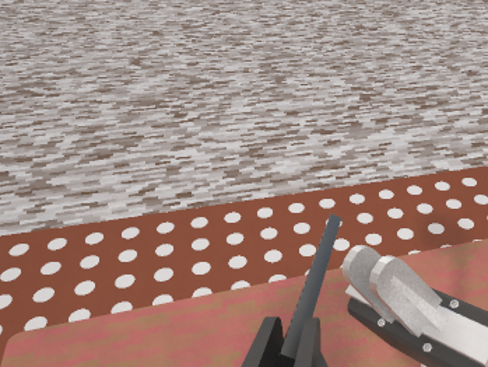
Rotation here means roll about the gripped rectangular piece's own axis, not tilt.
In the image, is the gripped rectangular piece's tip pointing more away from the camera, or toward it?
Away
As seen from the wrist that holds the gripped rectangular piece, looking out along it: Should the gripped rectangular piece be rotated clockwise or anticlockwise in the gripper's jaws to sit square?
Anticlockwise
